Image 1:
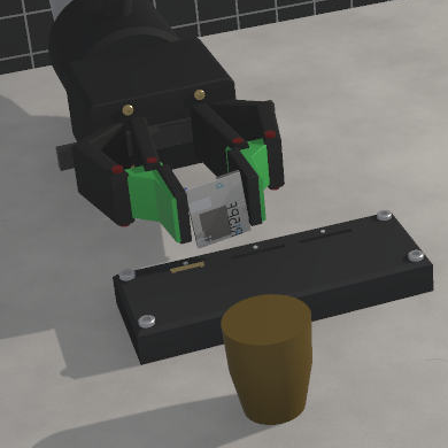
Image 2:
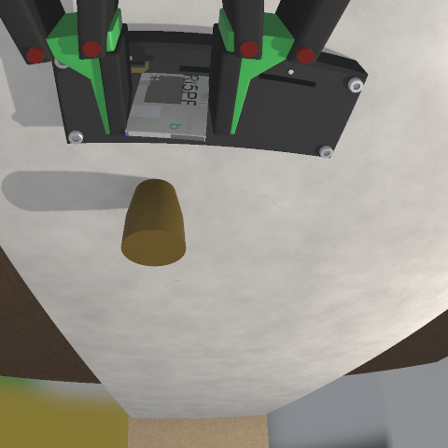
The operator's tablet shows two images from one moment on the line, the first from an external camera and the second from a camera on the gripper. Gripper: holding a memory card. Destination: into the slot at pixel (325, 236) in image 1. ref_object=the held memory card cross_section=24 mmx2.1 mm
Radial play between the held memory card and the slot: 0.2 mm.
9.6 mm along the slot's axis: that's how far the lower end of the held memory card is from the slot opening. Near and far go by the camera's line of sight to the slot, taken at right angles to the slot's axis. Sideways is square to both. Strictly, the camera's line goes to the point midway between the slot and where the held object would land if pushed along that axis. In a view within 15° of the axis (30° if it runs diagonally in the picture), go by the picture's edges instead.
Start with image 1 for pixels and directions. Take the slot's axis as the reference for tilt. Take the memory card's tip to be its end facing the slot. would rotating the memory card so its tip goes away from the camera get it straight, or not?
no

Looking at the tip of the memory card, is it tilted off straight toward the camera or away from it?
Away

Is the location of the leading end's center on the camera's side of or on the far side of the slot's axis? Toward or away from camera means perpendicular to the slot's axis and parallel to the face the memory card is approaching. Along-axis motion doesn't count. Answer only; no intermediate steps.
Camera's side

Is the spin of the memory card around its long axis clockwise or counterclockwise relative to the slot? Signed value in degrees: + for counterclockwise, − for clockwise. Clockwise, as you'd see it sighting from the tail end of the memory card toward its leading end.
3

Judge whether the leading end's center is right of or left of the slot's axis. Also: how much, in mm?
Left, 44 mm

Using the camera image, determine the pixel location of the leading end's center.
[224, 238]

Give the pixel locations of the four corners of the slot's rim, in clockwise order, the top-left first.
[298, 240], [350, 228], [352, 231], [300, 243]

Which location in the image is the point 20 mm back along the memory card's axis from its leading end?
[216, 202]

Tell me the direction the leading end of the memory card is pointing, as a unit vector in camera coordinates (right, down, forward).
[0.07, 0.82, 0.57]

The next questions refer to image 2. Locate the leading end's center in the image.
[175, 76]

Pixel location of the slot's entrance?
[288, 80]

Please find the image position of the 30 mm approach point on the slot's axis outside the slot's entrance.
[310, 122]

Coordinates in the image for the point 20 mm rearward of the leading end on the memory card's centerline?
[169, 110]

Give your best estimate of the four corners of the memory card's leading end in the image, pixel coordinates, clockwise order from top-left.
[142, 72], [209, 76], [209, 80], [142, 76]

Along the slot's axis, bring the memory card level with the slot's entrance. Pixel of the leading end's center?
[175, 65]

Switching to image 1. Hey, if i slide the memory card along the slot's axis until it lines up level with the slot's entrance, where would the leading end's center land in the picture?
[226, 257]

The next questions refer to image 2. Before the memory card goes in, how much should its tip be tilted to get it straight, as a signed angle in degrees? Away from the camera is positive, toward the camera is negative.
+4°
